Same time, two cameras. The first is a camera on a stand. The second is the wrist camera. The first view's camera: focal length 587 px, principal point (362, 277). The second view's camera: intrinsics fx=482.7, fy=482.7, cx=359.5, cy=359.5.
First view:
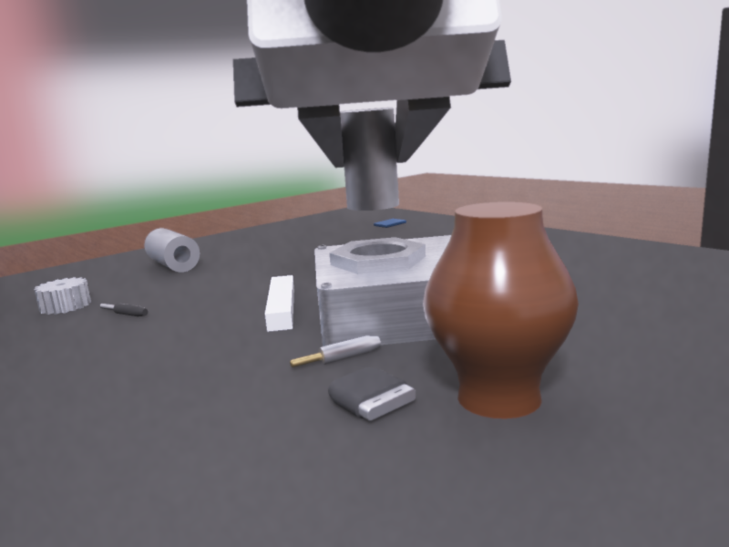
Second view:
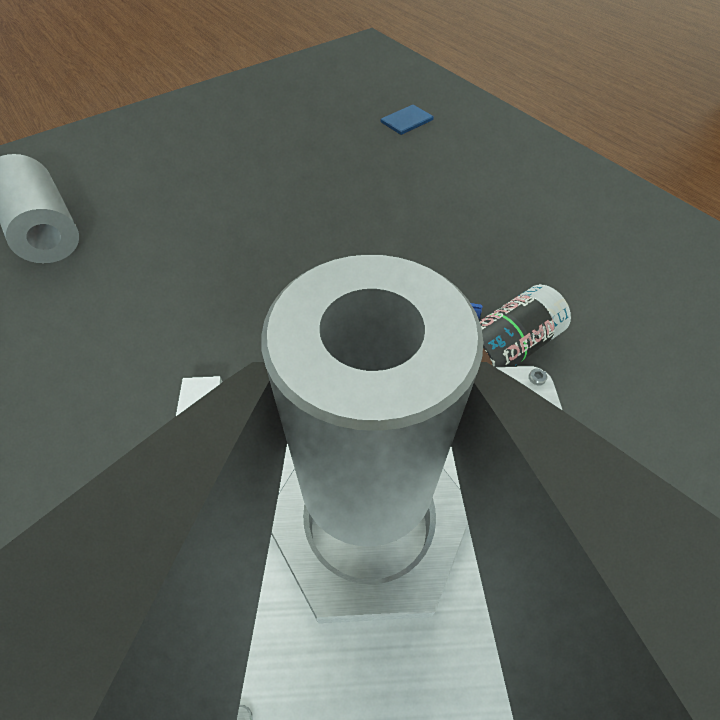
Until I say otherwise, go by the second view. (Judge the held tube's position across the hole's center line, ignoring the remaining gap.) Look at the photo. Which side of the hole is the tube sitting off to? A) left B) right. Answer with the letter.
A
